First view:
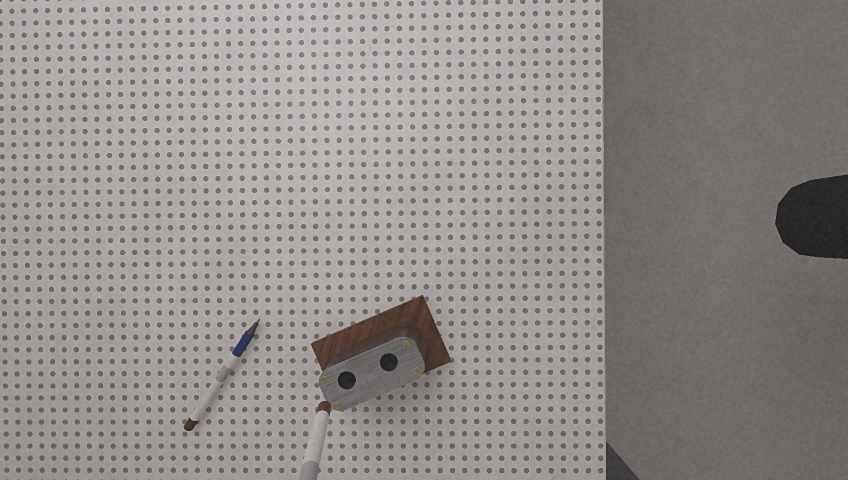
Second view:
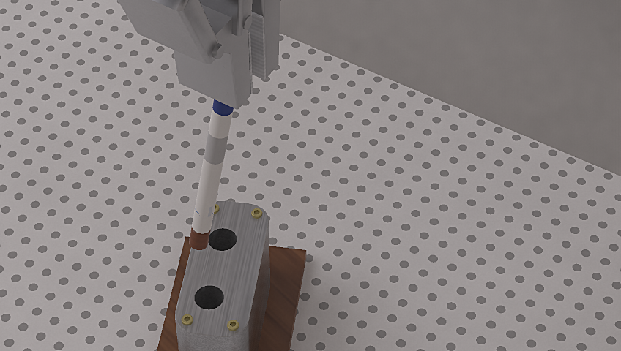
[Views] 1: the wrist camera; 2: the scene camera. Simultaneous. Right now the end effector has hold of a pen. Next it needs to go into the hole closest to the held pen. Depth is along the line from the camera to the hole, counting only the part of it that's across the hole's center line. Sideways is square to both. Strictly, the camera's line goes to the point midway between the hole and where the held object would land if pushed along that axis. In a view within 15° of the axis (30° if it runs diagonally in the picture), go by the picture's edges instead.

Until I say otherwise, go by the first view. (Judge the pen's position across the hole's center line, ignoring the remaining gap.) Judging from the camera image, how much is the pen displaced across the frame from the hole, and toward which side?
3 mm toward the left
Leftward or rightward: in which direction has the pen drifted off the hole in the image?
Leftward
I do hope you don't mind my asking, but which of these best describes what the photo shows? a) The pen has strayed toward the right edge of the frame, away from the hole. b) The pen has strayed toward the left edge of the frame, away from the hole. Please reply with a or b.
b
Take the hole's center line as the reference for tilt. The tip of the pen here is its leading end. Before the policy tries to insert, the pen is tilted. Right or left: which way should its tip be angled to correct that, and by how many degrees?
Right, 11 degrees
